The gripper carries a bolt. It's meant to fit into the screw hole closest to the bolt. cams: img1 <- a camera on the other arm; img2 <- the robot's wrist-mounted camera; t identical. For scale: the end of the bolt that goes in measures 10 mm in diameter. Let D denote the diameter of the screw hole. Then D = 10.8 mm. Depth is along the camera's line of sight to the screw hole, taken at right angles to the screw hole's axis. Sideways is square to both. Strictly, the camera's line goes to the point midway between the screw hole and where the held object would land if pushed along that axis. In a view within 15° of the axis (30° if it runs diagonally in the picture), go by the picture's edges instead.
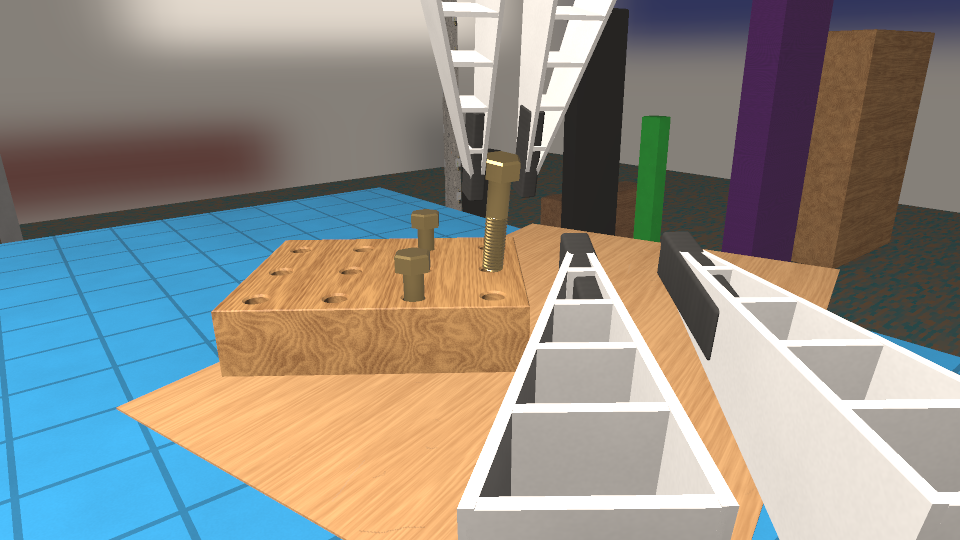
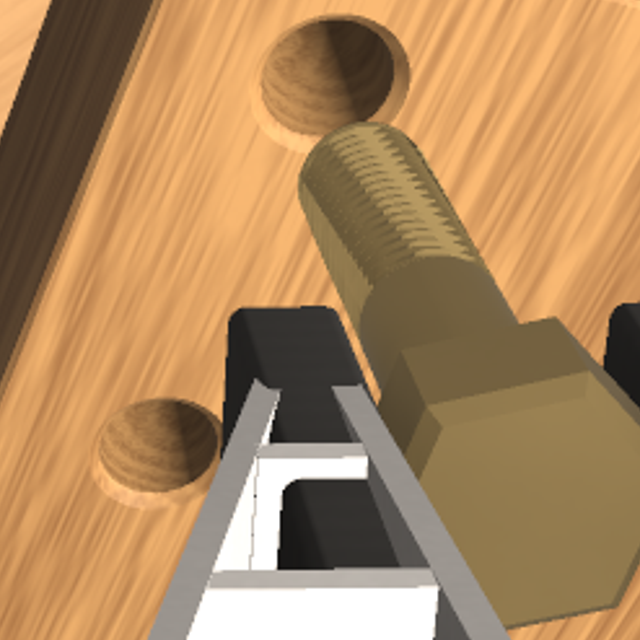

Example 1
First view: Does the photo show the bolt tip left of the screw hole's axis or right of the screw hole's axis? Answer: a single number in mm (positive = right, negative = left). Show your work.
Leading end at (492, 267), screw hole at (493, 295)
Gap along the axis ≈ 13.9 mm
Pushed straight in, it lands at (492, 295)
Its miss has a component of 0.5 px left
Scale that way ≈ 2.12 px/mm
Offset = 0.5 / 2.12 = 0.2 mm
Answer: -0.2
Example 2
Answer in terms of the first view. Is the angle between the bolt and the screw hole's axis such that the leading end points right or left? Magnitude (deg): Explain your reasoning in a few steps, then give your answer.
Leading end at (492, 267)
50 mm back along its center line: (501, 164)
If it were straight, that would be at (491, 158)
The difference has a component of 9.1 px right
At about 2.33 px/mm, that's 9.1 / 2.33 = 3.9 mm
Its back end leans asin(3.9 / 50) = 4° that way, so its leading end points left
Answer: 4° left
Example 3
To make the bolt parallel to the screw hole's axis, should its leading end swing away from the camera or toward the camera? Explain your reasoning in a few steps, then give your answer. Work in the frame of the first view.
If it were straight, the bolt would be seen about 71° from end-on
It's seen about 61° from end-on
Its back end leans 71 - 61 = 10° toward the camera, so its leading end points away from the camera
Answer: Toward
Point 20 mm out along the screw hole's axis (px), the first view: (492, 255)
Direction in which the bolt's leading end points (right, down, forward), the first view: [-0.06, 0.87, 0.49]
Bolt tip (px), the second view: (361, 180)
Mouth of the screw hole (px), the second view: (329, 85)
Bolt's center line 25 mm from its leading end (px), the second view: (427, 313)
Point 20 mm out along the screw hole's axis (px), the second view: (373, 221)
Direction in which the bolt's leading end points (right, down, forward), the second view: [0.00, -0.46, 0.89]
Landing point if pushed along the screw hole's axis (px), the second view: (331, 88)
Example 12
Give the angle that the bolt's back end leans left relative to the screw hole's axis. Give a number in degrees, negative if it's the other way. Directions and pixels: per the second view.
-3
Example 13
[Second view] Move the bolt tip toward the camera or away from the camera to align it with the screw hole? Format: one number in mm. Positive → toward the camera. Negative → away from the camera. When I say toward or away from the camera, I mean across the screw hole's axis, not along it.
0.3
